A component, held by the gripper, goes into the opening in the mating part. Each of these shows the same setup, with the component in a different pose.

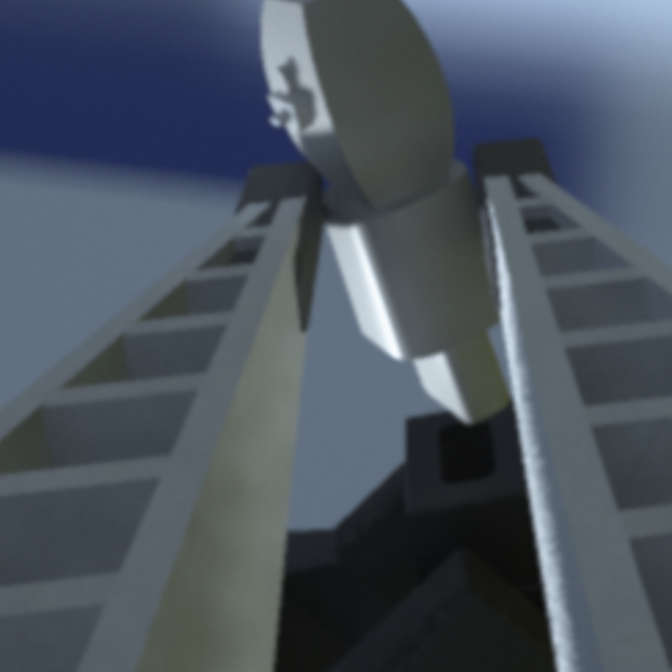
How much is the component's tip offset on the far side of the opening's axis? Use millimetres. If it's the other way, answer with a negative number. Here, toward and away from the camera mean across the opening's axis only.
-1.6
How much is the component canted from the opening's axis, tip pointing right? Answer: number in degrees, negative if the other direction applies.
+9
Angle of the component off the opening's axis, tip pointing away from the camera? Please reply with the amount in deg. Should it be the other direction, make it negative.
+1
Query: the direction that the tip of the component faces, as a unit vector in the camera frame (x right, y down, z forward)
[0.30, 0.92, 0.26]

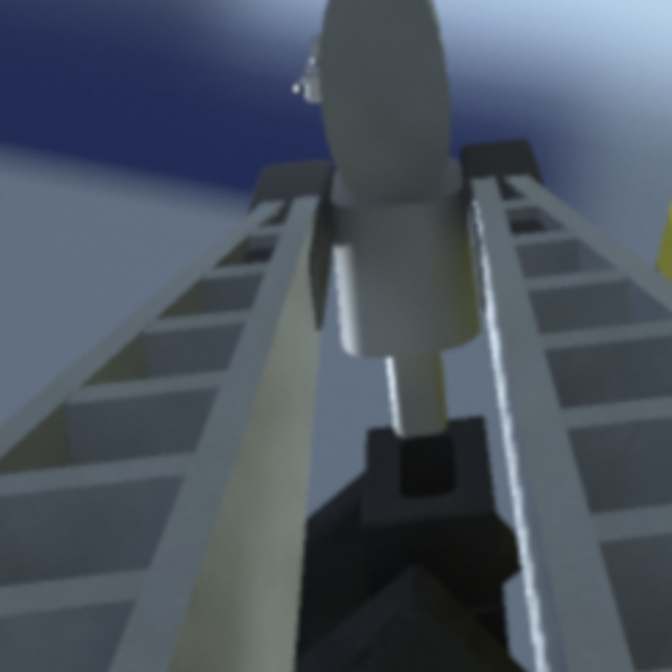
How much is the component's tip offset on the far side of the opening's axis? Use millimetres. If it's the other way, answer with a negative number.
0.0
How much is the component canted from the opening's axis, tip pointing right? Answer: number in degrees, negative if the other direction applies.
0
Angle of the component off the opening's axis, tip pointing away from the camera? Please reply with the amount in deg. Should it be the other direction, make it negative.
0
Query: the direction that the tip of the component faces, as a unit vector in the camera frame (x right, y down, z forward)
[0.08, 0.97, 0.21]

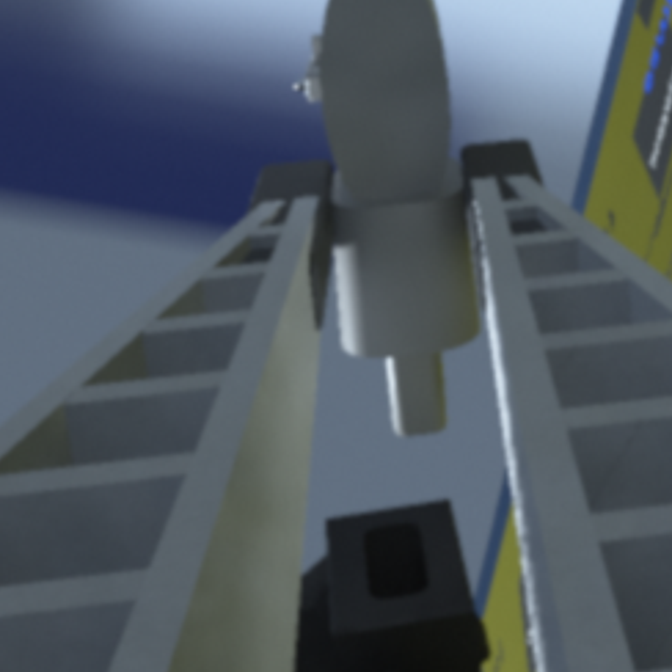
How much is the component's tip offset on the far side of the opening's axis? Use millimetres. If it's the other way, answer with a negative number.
+10.7
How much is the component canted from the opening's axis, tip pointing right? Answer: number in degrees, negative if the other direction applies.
0
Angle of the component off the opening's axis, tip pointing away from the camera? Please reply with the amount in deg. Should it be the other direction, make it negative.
0
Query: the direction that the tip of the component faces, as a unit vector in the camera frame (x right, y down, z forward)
[0.08, 0.97, 0.21]

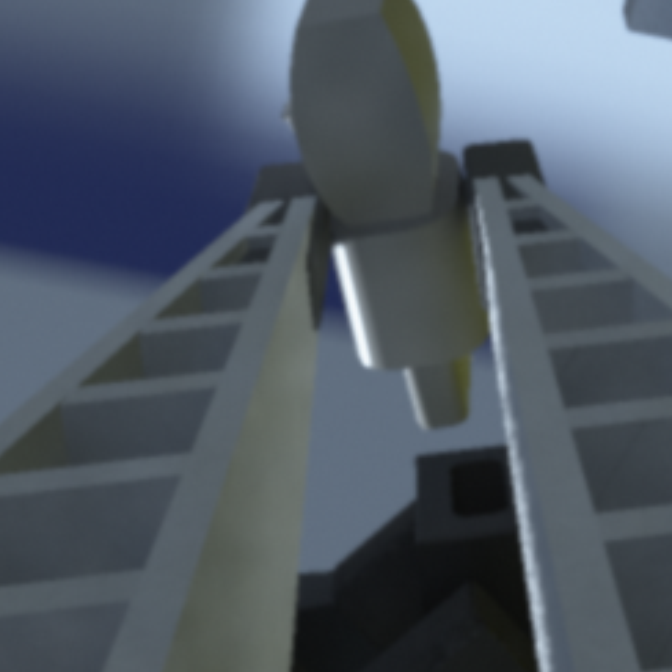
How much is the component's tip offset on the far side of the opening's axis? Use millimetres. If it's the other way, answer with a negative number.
+4.4
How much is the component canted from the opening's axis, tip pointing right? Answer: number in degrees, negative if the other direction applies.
+7
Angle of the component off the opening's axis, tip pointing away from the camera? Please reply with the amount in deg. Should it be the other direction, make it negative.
+14
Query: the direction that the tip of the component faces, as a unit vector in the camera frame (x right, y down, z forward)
[0.19, 0.90, 0.39]

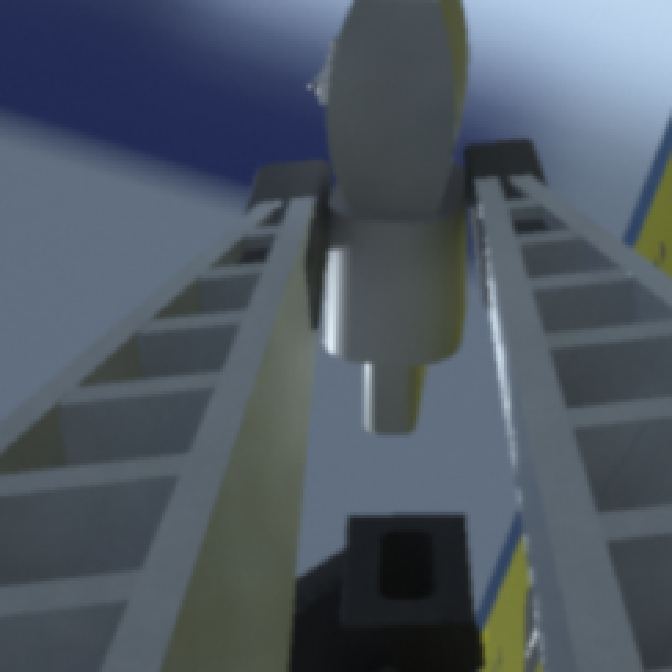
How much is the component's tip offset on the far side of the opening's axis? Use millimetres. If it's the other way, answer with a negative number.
+4.5
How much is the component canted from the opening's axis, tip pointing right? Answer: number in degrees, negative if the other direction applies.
0
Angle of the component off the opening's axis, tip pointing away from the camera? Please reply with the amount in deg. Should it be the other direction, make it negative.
+7
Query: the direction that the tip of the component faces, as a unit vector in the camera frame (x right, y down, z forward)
[-0.05, 0.95, 0.32]

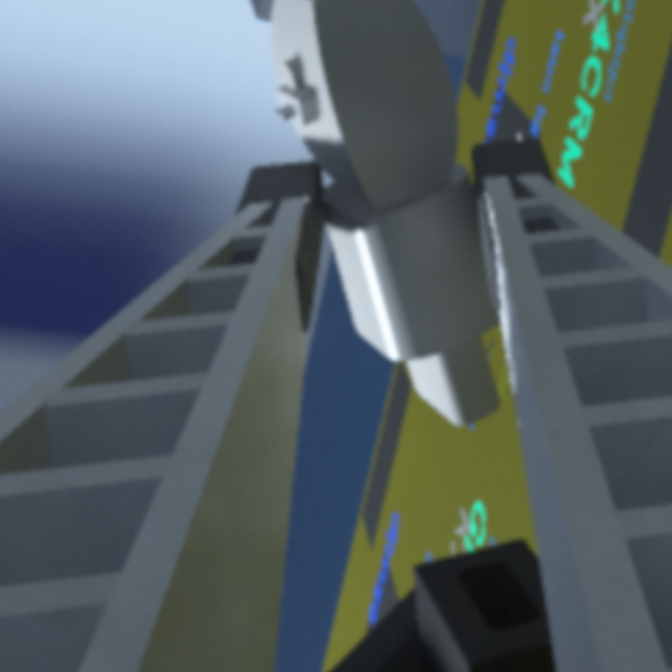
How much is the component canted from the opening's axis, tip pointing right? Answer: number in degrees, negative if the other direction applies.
+11
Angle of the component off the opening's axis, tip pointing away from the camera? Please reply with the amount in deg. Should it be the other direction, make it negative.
+4
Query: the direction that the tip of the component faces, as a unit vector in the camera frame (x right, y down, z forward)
[0.25, 0.93, 0.25]

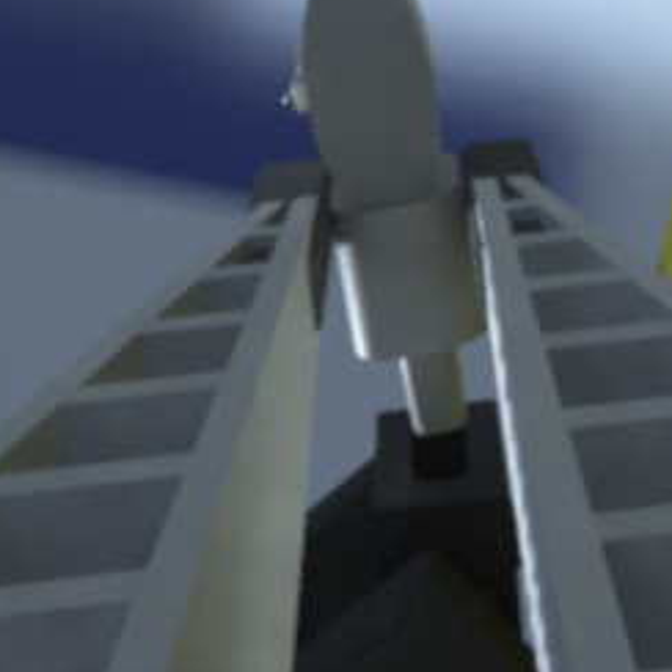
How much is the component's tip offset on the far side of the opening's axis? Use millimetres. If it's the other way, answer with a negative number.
+2.1
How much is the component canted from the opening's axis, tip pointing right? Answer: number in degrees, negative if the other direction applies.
+5
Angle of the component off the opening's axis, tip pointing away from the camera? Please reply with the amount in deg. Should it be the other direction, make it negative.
0
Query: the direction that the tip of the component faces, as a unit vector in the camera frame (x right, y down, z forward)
[0.17, 0.96, 0.23]

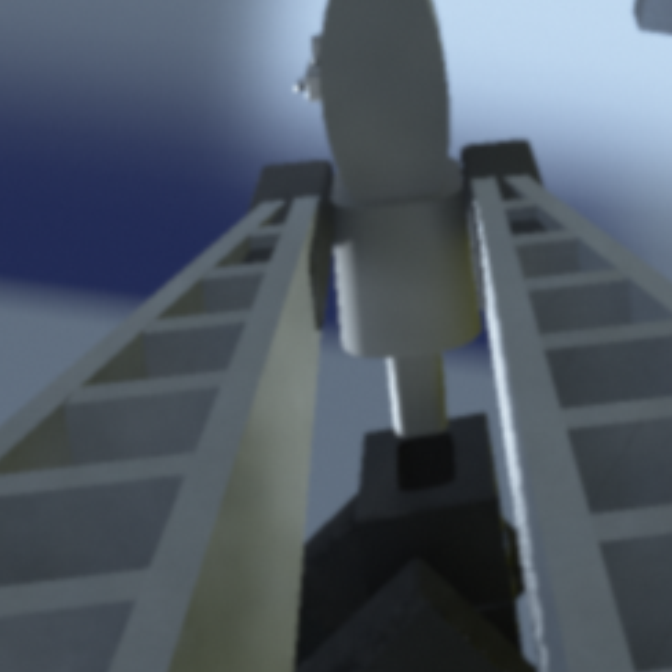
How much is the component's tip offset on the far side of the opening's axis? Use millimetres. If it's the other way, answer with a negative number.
+7.5
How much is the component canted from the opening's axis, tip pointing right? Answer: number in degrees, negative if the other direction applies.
-3
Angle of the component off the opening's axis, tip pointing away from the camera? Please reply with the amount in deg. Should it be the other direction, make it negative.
+5
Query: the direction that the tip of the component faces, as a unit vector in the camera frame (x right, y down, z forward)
[0.08, 0.97, 0.21]
